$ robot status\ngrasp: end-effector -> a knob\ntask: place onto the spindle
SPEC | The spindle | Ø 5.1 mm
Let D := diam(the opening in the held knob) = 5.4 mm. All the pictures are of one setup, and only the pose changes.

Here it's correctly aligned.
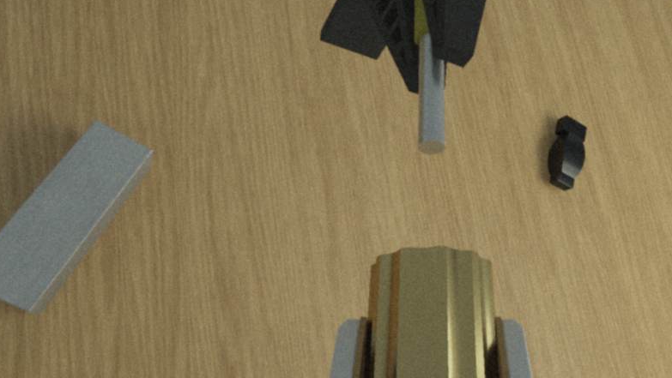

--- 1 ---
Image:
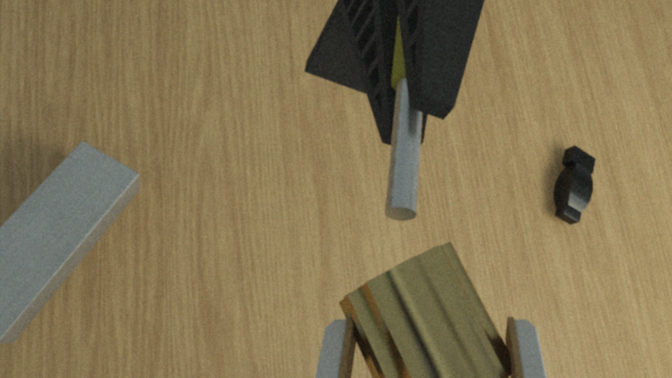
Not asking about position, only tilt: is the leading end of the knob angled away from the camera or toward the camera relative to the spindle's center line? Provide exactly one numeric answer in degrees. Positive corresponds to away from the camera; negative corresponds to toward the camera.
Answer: -13.9

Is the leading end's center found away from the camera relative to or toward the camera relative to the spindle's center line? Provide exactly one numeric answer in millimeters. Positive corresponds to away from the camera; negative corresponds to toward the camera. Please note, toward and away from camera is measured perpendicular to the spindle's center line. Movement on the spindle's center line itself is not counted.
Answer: 4.1

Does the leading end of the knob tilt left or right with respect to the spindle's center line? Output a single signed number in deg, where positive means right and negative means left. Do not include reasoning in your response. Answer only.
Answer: -31.1
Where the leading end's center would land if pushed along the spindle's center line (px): (399, 224)

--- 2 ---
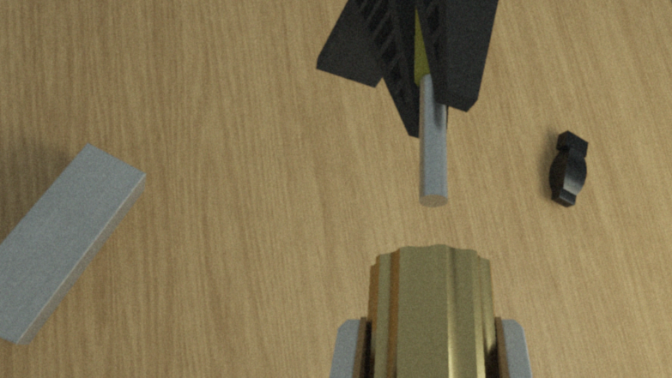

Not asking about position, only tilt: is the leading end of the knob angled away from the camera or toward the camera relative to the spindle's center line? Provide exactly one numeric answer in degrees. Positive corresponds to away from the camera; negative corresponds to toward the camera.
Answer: 1.2

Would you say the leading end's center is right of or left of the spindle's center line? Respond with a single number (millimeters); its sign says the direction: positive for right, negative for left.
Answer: -0.5

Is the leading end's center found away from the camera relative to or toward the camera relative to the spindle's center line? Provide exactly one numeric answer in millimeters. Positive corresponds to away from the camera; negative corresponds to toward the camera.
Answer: 1.0

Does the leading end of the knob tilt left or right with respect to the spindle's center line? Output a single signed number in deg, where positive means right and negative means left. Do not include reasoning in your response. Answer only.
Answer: -0.3
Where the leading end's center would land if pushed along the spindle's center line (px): (430, 203)

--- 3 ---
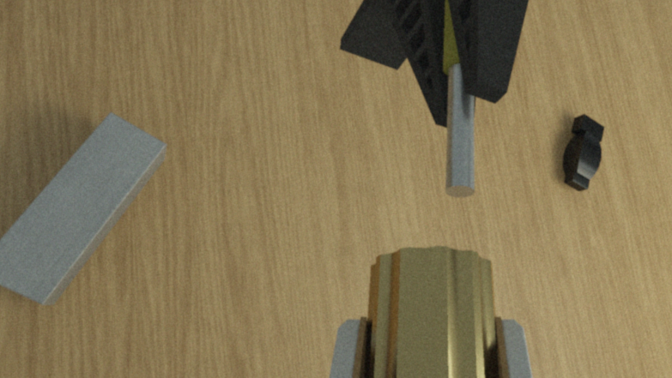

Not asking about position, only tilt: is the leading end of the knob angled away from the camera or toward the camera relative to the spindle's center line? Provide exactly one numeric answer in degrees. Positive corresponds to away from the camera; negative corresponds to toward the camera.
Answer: 1.8

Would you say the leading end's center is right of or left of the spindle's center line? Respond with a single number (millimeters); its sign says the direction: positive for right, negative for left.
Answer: -4.5

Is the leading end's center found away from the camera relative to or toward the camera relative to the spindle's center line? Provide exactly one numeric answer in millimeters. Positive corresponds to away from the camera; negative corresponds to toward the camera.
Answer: 0.0

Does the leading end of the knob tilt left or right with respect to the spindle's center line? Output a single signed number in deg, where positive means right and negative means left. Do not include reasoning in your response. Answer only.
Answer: -2.2
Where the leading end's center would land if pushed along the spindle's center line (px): (434, 191)

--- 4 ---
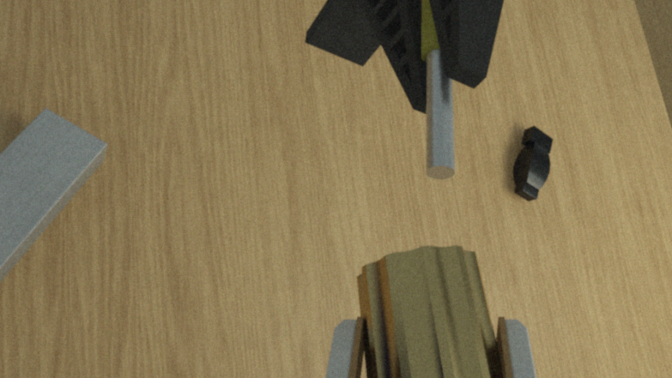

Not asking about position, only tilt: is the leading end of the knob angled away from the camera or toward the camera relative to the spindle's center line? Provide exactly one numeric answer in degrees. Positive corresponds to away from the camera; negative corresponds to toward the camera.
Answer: -1.0

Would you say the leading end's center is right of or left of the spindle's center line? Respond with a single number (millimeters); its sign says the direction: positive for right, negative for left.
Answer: -3.8

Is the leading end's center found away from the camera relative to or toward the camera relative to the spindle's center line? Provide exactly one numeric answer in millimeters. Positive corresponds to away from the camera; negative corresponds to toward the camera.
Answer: 2.0

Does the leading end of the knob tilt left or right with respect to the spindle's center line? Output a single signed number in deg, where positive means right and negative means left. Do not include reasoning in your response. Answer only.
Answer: -9.9
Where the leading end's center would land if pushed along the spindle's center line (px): (418, 178)

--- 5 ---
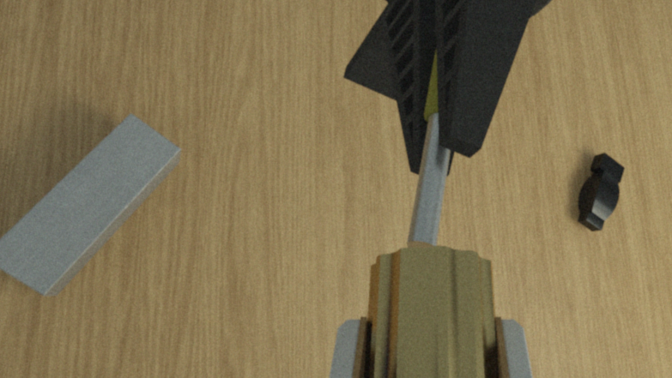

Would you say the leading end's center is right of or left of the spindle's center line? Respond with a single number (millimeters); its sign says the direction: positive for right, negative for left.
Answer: 2.2

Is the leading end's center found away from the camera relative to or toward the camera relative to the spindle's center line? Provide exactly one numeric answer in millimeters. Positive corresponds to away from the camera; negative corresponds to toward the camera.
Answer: -2.9

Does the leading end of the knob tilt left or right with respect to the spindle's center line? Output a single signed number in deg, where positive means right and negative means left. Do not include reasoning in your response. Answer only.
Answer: -8.2
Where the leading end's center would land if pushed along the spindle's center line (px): (435, 242)

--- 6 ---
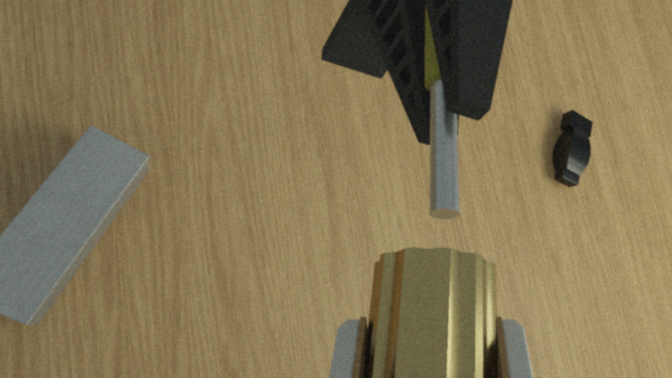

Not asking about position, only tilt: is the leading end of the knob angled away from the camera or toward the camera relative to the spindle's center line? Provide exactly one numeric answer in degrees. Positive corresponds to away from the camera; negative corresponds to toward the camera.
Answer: 0.9

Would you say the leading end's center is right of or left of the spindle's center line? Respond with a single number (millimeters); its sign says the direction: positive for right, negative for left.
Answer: -1.6

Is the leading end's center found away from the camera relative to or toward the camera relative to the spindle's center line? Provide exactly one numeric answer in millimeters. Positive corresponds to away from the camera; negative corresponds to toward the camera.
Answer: 0.1

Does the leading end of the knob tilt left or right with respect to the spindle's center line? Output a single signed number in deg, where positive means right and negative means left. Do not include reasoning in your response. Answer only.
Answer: 2.7
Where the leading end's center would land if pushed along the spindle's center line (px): (435, 214)

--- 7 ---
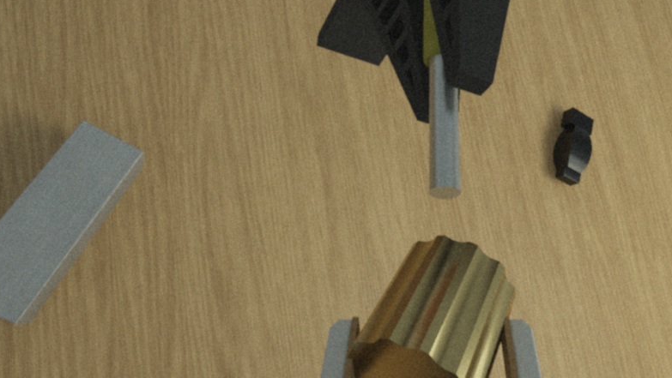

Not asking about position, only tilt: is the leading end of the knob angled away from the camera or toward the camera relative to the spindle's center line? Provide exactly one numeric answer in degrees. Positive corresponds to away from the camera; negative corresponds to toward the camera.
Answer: 28.2

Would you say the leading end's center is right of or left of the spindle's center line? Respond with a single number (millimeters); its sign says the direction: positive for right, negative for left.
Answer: 1.8

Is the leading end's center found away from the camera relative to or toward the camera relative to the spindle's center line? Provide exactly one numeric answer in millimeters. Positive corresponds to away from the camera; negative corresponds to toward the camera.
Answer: 10.9

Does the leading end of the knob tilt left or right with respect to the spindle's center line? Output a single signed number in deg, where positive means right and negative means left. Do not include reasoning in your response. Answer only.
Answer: 20.6
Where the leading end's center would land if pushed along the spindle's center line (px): (456, 217)
